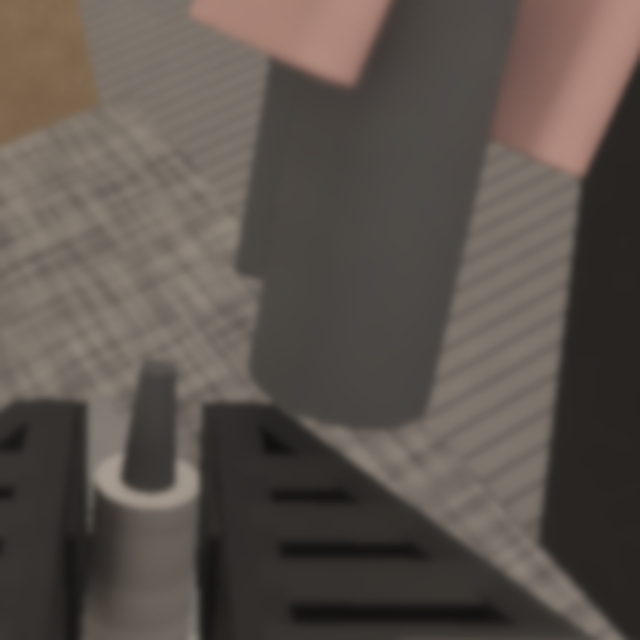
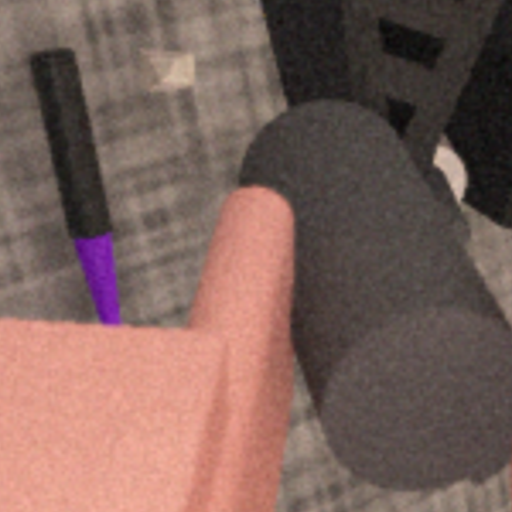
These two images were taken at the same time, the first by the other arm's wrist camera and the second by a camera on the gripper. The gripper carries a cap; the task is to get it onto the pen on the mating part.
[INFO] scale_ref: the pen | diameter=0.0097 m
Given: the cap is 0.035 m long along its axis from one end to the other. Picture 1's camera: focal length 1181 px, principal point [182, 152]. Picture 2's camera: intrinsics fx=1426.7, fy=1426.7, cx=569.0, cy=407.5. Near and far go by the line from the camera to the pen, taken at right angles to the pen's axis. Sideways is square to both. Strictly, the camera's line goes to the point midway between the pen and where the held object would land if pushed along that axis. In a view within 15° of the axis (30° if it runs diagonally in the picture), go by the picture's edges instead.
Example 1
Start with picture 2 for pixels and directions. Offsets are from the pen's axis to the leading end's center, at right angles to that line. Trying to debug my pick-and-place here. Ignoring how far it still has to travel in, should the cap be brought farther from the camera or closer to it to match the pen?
Farther
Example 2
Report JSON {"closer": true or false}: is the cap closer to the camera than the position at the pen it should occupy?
{"closer": true}
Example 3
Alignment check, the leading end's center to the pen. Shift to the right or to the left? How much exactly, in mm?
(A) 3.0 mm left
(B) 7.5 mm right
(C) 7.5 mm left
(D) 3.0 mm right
B
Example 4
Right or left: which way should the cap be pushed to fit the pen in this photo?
It should be pushed to the right.
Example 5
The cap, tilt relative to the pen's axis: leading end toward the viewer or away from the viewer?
Away
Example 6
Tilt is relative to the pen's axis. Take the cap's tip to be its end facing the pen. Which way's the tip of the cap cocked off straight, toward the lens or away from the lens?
Away
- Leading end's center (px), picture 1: [337, 384]
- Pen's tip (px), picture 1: [158, 367]
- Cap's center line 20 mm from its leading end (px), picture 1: [385, 145]
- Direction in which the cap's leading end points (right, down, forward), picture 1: [-0.15, 0.95, 0.28]
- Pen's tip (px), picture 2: [456, 236]
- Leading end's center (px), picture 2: [324, 179]
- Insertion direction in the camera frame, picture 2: [-0.37, -0.57, 0.73]
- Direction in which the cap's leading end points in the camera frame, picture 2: [-0.33, -0.55, 0.77]
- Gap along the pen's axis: 0.6 mm
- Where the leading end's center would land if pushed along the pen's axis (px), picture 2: [323, 176]
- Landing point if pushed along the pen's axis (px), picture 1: [336, 390]
